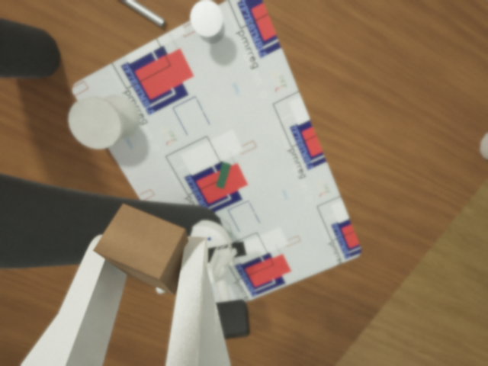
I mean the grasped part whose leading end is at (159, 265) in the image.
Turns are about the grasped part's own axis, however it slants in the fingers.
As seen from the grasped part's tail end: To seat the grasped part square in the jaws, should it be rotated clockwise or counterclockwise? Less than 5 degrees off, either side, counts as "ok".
Counterclockwise
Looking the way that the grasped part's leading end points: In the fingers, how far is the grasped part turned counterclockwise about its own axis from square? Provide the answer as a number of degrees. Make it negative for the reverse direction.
-21
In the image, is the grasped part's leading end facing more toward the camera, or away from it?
Away
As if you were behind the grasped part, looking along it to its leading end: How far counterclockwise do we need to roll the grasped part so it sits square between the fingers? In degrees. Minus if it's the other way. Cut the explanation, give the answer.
21
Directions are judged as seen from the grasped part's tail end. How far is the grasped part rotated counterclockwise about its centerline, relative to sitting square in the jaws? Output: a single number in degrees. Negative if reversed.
-21
